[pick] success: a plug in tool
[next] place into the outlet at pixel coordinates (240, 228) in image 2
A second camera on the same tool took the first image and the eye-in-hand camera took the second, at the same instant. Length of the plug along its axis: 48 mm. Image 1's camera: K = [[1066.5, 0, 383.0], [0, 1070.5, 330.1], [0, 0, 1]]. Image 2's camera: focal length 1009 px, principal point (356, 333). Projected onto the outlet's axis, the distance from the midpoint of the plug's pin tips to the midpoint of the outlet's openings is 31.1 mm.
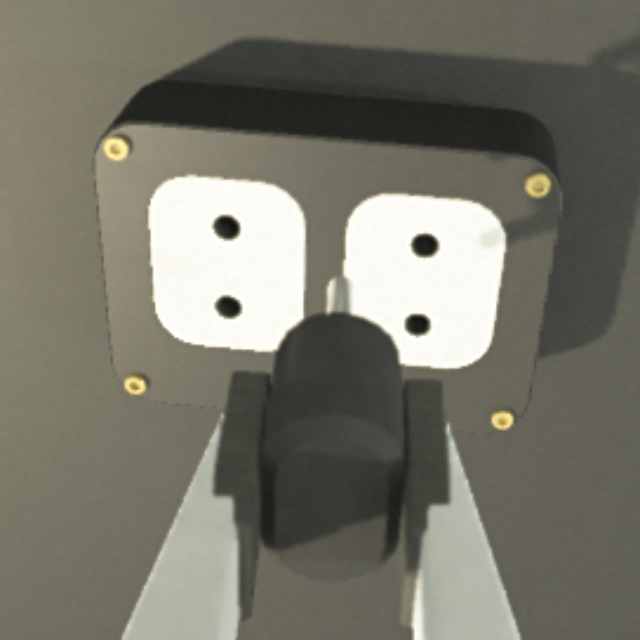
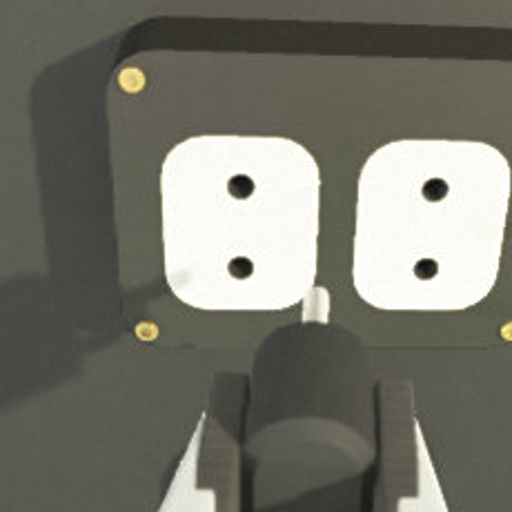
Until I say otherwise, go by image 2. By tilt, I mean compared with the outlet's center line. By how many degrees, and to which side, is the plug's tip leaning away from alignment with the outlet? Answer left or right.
5 degrees, right
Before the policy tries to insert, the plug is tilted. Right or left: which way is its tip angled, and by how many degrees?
Right, 5 degrees
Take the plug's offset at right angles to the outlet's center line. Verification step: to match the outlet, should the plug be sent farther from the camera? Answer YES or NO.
NO
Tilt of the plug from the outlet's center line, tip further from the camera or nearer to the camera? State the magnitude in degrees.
0°
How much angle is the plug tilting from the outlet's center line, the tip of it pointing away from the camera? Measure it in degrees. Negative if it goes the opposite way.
0
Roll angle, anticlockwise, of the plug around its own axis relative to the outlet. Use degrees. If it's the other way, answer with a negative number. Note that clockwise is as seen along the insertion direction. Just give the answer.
0
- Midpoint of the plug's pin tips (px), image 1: (339, 331)
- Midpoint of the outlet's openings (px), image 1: (421, 286)
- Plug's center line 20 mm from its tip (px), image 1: (336, 397)
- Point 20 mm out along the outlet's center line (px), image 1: (416, 338)
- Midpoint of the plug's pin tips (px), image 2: (314, 338)
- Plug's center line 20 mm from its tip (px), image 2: (311, 401)
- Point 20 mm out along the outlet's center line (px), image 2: (240, 275)
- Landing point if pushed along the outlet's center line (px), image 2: (305, 259)
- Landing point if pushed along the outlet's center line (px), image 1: (356, 248)
